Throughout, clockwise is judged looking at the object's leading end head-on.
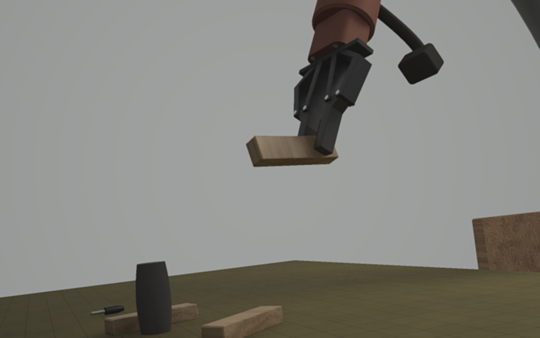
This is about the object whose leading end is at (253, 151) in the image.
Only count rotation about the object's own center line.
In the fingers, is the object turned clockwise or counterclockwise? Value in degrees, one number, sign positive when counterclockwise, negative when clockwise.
14
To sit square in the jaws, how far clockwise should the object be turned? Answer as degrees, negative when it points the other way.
14
